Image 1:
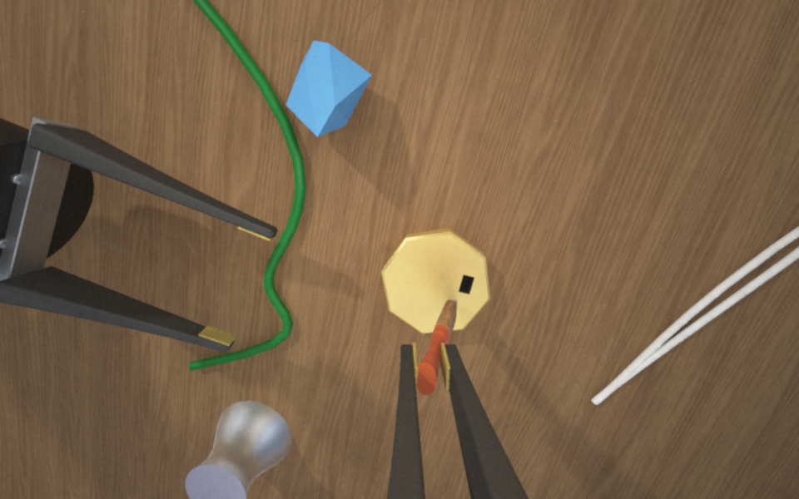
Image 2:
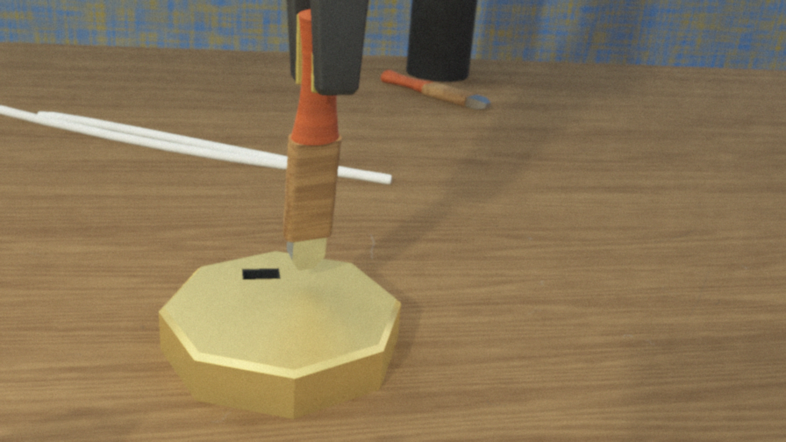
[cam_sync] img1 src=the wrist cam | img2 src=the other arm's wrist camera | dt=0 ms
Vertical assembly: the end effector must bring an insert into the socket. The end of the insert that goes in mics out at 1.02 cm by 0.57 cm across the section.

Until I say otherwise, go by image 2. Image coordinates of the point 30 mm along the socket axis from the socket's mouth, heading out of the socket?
(262, 183)
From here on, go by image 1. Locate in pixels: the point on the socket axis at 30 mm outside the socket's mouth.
(472, 303)
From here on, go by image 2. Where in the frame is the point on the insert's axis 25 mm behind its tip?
(310, 198)
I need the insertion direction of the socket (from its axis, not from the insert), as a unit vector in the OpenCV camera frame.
[-0.08, 0.91, 0.41]
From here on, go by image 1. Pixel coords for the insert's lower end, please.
(453, 304)
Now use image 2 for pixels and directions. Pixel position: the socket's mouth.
(261, 273)
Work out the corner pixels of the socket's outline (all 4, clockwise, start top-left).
(243, 269), (277, 268), (279, 278), (244, 279)
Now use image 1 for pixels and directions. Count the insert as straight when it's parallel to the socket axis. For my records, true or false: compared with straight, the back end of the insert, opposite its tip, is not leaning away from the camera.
True
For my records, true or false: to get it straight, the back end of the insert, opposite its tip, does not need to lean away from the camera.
False
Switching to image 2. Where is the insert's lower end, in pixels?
(304, 266)
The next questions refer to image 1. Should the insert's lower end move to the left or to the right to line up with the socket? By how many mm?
10 mm right
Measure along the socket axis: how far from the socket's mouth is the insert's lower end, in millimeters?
5 mm
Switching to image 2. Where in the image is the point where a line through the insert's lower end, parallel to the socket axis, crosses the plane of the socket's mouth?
(304, 280)
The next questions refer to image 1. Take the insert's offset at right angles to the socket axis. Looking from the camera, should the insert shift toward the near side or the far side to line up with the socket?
Near side
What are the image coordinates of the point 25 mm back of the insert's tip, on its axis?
(447, 320)
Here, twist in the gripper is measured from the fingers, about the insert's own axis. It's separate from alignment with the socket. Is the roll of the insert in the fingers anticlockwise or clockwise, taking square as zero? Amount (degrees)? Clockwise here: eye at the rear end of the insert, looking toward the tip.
0 deg
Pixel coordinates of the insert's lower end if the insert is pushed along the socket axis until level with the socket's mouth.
(452, 301)
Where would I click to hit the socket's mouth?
(466, 284)
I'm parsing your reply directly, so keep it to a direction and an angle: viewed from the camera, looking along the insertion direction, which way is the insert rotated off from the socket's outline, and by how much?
counterclockwise 13°
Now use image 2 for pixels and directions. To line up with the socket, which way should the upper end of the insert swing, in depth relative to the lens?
Away from the lens
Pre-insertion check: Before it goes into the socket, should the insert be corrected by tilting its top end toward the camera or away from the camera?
Its top end should be tilted 11° away from the camera.
